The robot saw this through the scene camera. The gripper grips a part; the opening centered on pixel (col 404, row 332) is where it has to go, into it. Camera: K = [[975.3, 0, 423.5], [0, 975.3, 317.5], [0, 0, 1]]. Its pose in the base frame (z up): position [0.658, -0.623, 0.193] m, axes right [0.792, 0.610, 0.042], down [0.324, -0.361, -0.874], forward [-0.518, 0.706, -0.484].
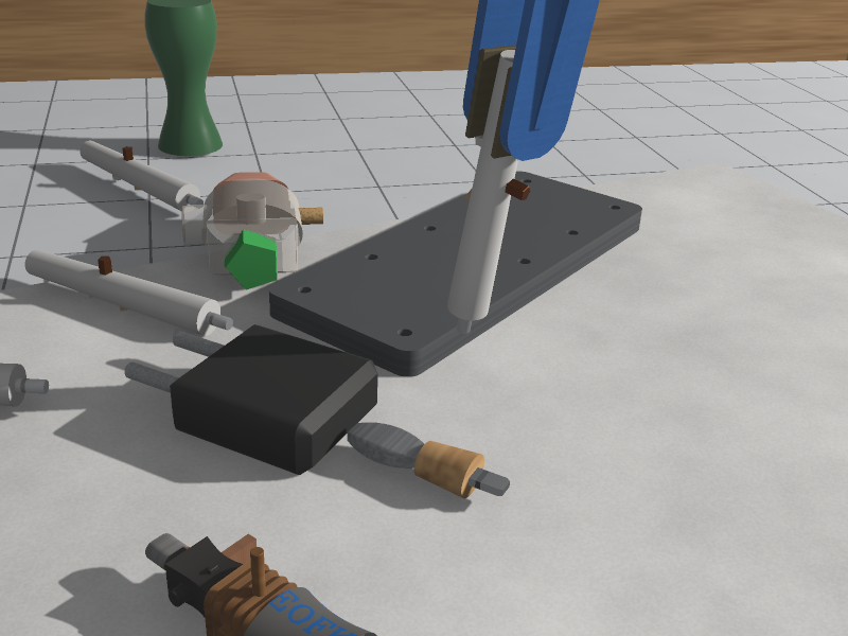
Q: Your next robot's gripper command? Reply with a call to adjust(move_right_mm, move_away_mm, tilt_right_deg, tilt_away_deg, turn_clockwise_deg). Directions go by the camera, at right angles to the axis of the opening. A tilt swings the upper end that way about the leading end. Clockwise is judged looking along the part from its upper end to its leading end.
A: adjust(-15.9, 12.7, -6, 7, 0)
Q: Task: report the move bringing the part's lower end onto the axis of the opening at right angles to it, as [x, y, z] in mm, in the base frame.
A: [-20.3, 1.0, 0.0]
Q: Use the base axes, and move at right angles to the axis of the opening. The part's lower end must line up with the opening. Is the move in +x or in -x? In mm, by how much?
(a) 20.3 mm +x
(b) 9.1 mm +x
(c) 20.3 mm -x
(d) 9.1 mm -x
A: c
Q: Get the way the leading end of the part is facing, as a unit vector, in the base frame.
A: [-0.16, 0.04, -0.99]
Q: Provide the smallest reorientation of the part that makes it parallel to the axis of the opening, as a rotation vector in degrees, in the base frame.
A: [-3, -9, 0]
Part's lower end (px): [463, 329]
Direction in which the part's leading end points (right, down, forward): [-0.14, 0.80, 0.59]
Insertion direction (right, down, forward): [-0.04, 0.87, 0.48]
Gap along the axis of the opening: 9.0 mm
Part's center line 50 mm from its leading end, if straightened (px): [475, 150]
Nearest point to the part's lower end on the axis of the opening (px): [405, 304]
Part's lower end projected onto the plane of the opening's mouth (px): [461, 358]
